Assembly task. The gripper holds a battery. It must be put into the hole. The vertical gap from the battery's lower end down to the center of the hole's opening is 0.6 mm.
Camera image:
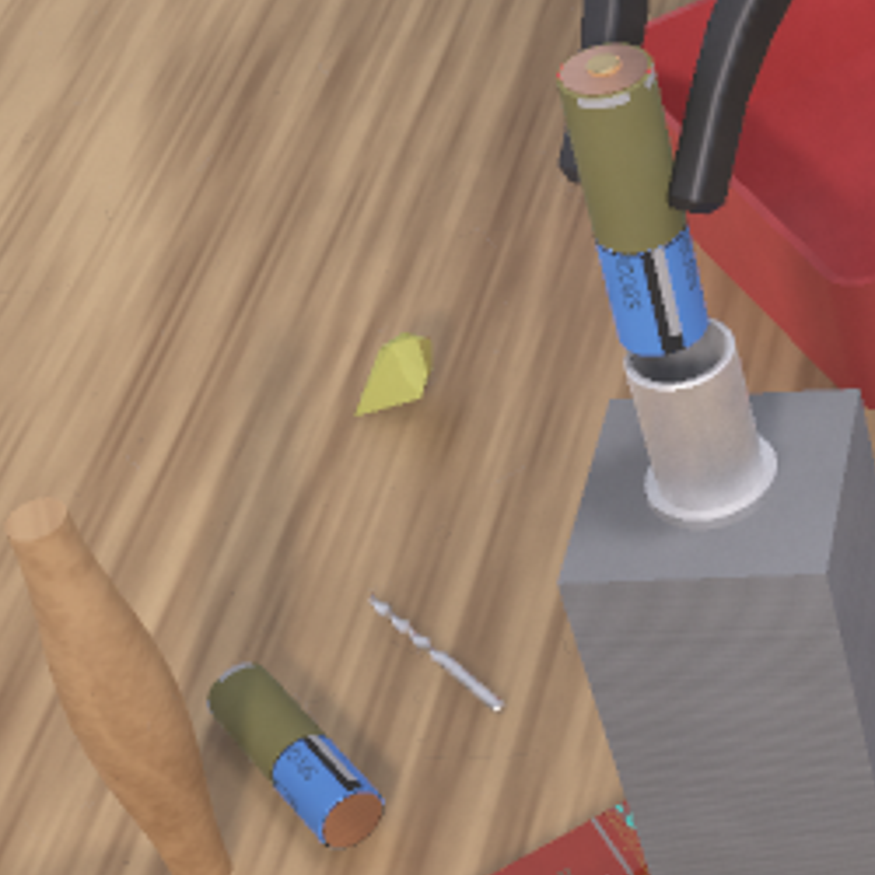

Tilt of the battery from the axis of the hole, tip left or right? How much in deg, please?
left, 1°

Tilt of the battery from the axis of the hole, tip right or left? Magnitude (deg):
left, 1°

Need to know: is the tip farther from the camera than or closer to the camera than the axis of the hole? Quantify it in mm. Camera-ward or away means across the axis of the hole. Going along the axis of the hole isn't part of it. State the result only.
farther, 5.6 mm

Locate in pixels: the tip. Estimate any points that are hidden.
[663, 328]

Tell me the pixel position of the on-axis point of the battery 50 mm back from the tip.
[604, 69]

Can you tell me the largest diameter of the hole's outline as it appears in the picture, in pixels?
98 px

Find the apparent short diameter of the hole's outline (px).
61 px

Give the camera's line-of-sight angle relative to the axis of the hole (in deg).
51°

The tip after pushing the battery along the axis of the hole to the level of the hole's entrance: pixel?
[664, 331]
